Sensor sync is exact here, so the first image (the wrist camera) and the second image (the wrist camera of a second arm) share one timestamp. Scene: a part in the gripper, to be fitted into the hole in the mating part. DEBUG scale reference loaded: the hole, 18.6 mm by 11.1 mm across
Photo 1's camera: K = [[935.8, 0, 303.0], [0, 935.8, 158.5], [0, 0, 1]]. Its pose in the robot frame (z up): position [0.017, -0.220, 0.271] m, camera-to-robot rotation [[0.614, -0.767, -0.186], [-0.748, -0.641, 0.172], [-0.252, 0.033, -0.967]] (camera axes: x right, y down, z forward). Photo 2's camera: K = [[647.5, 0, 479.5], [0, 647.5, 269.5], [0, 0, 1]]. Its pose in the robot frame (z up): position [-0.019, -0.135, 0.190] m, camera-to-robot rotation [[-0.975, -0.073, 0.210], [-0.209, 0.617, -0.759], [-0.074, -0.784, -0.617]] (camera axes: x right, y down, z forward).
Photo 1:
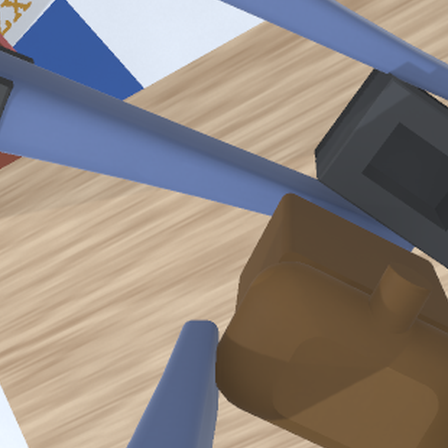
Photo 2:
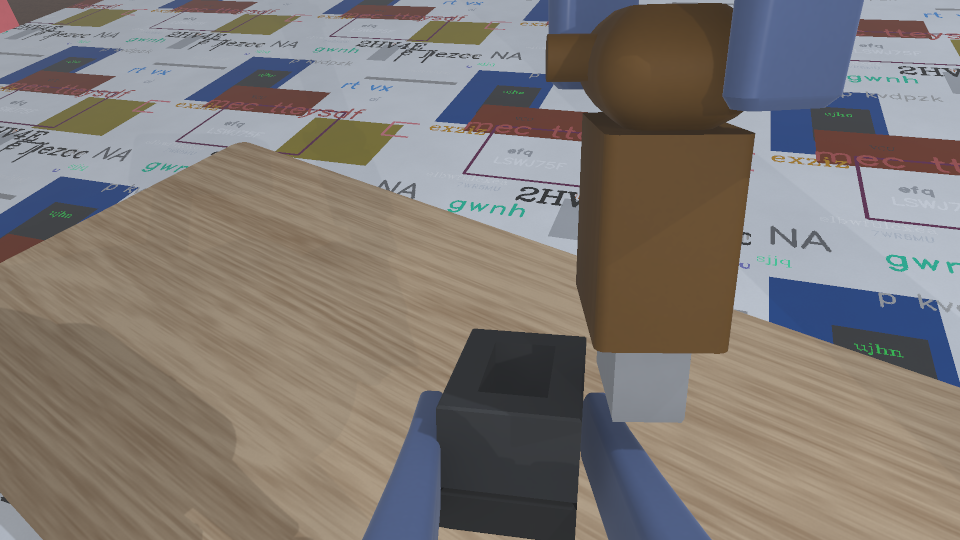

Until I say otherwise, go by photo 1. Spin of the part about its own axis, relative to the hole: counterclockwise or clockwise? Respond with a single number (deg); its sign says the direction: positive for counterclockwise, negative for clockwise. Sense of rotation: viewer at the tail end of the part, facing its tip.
+8

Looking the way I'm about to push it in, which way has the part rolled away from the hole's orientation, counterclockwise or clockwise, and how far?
Counterclockwise, 8°.

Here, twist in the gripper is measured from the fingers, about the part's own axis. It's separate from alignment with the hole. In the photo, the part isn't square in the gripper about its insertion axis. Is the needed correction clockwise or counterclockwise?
Counterclockwise

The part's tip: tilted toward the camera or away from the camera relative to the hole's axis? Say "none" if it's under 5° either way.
none

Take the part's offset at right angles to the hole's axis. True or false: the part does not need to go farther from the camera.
True

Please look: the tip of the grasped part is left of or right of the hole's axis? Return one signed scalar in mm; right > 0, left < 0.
-18.6

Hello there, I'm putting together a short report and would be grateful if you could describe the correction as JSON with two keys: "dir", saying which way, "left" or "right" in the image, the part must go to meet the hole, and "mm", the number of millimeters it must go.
{"dir": "right", "mm": 18.6}

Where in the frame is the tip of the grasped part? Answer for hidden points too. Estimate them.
(332, 246)

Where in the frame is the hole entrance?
(423, 177)

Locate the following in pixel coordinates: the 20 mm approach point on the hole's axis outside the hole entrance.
(440, 212)

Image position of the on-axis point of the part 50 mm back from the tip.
(351, 376)

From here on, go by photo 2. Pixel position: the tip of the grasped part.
(636, 392)

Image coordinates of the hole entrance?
(519, 367)

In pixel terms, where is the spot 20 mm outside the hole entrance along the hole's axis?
(521, 256)

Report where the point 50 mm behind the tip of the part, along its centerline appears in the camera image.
(661, 59)

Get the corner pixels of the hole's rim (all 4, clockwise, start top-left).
(495, 341), (555, 346), (547, 397), (477, 391)

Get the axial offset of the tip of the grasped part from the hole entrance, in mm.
0.2 mm

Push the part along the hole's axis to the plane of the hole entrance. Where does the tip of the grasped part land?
(636, 394)

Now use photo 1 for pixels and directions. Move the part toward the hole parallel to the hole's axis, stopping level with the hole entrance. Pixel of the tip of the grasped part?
(332, 245)

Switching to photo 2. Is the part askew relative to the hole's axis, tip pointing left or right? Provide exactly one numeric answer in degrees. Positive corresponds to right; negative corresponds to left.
+1
